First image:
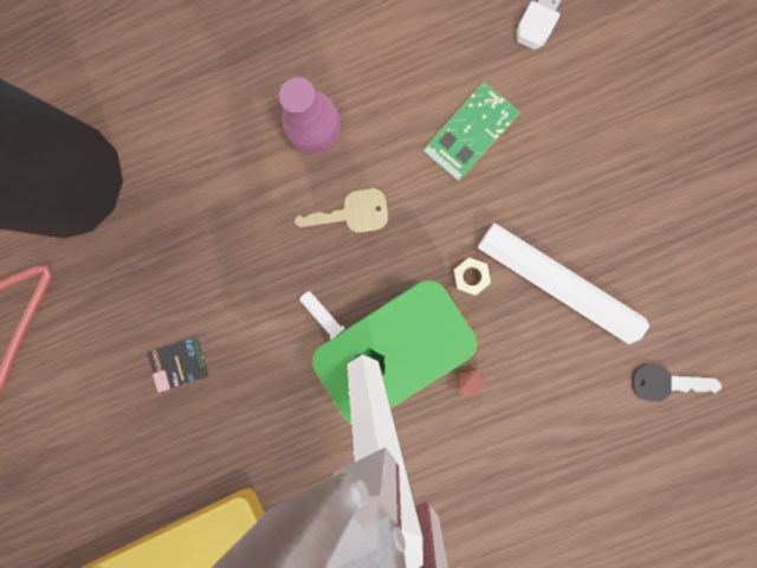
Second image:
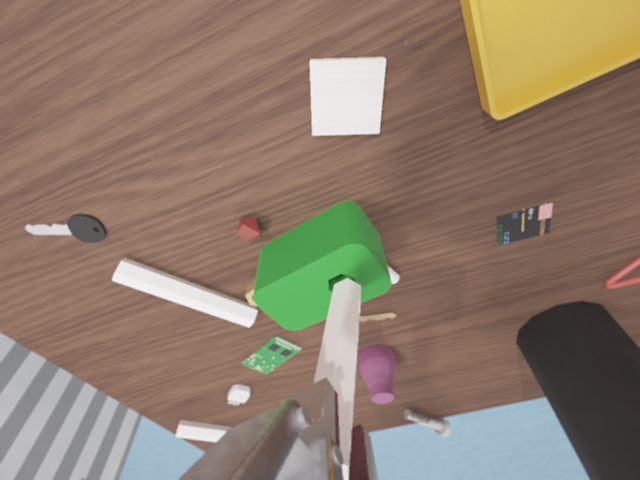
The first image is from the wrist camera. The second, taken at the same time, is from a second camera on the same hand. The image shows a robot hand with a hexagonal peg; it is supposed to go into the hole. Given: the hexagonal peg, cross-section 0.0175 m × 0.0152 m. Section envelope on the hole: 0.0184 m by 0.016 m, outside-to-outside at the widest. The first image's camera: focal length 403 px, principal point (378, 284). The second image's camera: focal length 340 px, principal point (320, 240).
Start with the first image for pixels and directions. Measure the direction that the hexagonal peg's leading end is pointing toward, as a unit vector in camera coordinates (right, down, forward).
[-0.11, -0.24, 0.96]
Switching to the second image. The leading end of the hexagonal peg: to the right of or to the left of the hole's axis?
Right
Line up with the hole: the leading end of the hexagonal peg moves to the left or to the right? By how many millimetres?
Left, 3 mm
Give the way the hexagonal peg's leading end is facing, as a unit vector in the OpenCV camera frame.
[0.15, -0.39, 0.91]
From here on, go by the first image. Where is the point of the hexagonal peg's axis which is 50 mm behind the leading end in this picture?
(372, 429)
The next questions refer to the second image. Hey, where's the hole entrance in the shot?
(341, 284)
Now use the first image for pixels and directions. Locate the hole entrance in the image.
(370, 365)
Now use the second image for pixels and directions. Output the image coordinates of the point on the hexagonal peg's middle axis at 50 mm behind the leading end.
(339, 350)
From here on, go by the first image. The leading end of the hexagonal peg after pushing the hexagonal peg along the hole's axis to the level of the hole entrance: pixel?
(364, 368)
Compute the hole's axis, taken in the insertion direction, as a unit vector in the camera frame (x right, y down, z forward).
[0.06, 0.03, 1.00]
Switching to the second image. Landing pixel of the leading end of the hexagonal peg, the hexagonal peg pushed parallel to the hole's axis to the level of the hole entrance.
(346, 282)
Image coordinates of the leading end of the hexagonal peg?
(347, 291)
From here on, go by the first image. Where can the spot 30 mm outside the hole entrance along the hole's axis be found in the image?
(364, 376)
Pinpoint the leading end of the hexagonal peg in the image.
(363, 371)
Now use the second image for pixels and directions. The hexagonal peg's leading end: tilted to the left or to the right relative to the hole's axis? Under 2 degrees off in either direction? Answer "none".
Right
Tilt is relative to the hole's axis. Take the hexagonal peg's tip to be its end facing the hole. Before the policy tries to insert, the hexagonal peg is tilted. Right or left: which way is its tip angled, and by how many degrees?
Right, 8.0 degrees
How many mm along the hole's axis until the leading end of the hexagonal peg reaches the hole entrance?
7 mm
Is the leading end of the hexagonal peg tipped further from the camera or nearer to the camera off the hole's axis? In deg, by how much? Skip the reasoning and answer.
Further, 16.9 degrees
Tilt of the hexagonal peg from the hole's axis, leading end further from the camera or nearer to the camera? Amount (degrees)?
Further, 16.9 degrees
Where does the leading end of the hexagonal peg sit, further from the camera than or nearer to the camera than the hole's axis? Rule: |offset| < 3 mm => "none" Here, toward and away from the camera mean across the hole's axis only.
none
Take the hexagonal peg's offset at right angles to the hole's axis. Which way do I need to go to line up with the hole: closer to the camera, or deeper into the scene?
Deeper into the scene.
